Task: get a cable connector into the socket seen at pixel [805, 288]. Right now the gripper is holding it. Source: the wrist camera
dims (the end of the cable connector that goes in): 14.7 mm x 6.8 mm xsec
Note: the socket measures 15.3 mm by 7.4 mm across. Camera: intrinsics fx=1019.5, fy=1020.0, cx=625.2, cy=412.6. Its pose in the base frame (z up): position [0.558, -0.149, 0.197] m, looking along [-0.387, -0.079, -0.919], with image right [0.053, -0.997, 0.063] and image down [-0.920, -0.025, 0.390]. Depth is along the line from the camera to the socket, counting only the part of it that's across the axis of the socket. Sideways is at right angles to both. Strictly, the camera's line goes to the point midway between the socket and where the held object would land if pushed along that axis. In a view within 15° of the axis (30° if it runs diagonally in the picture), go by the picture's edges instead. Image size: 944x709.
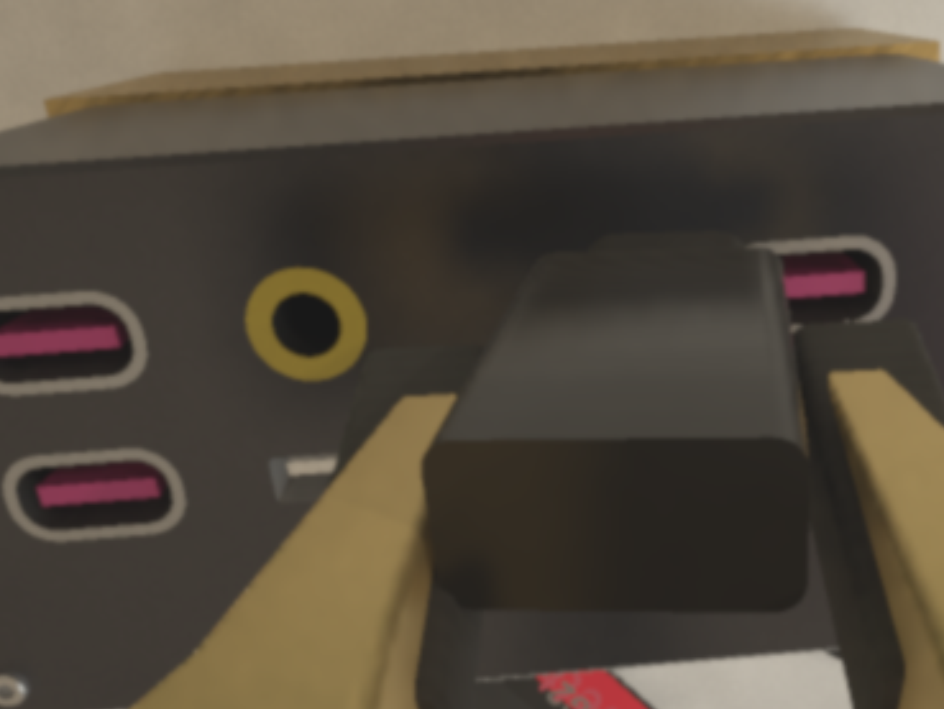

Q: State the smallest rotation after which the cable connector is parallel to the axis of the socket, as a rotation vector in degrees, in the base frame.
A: [9, 3, 0]
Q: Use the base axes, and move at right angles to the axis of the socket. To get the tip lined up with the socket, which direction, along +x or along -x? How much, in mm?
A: -x, 3 mm
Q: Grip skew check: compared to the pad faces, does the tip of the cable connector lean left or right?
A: Right
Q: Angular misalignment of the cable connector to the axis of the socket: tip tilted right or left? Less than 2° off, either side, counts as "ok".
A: Right
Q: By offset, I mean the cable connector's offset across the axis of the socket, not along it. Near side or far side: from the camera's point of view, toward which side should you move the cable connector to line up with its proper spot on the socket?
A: Far side
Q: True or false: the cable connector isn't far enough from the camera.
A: True
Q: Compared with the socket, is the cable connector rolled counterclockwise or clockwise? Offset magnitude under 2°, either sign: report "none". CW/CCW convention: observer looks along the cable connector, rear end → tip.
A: none
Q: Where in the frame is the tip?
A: (666, 268)
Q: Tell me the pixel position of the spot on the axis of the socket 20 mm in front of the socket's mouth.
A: (862, 358)
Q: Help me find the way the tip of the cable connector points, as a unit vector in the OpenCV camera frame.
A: [0.10, -0.43, 0.90]
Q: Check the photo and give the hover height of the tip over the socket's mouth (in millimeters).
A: 5 mm
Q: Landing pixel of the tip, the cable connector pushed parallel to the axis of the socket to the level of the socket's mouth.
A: (661, 253)
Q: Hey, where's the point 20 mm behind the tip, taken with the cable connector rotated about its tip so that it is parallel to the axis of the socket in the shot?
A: (694, 340)
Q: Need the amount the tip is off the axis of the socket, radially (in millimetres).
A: 15 mm
